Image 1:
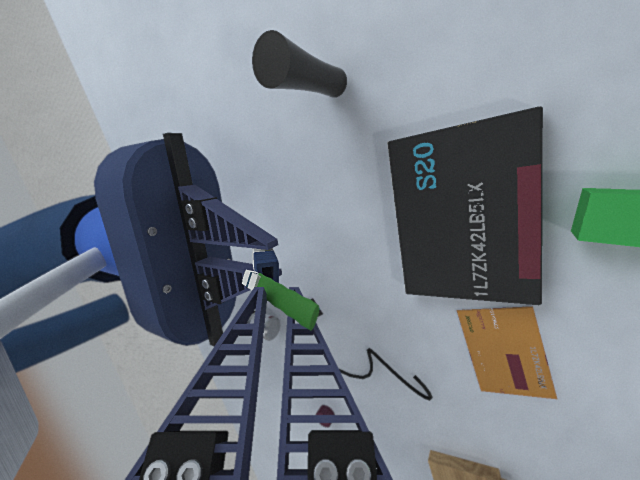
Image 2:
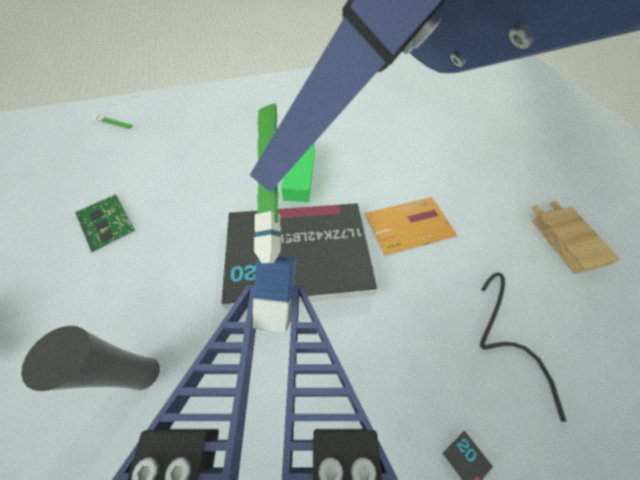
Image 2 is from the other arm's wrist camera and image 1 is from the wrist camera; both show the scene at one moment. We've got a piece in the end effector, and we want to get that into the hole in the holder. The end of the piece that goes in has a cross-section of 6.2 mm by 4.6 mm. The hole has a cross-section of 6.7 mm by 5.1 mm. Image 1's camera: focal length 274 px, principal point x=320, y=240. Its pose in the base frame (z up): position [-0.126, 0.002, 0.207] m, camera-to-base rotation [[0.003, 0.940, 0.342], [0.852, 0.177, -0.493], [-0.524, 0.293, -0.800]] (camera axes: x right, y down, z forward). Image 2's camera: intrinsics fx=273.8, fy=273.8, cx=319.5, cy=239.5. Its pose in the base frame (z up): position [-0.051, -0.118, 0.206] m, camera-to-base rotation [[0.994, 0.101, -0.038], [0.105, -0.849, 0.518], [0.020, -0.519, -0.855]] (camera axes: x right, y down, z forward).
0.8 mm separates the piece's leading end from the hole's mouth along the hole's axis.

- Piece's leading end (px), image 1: x=245, y=275
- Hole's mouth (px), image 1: x=268, y=273
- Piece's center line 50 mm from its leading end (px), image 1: x=310, y=315
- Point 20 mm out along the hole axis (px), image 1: x=275, y=295
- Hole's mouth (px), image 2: x=277, y=258
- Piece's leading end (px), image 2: x=267, y=262
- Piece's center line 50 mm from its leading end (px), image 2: x=267, y=113
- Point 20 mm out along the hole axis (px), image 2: x=281, y=198
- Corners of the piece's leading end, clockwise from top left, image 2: x=261, y=262, x=269, y=262, x=273, y=262, x=266, y=263
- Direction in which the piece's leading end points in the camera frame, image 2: [0.04, 0.98, -0.18]
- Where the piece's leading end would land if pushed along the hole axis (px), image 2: x=267, y=265
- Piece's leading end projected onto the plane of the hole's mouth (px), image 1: x=245, y=274

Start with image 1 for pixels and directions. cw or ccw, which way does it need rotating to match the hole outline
ccw

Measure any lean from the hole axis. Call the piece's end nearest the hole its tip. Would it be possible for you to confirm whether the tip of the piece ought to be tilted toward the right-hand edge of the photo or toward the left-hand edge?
It ought to be tilted toward the right-hand edge.

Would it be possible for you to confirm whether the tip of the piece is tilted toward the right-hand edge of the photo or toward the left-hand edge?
It is tilted toward the left-hand edge.

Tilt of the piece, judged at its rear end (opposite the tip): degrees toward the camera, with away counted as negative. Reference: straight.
6°

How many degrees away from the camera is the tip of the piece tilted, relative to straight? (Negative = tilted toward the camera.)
6°

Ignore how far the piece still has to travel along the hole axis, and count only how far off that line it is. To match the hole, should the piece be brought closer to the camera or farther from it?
Farther

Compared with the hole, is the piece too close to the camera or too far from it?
Too close

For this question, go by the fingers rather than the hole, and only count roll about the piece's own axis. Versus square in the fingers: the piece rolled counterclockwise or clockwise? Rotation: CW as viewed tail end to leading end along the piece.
Clockwise

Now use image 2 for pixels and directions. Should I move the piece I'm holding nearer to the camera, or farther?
I should move it farther.

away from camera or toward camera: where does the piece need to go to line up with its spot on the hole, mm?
away from camera, 9 mm

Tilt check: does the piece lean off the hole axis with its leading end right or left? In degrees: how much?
Right, 4°

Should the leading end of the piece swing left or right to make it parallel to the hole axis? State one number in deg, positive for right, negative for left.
-4
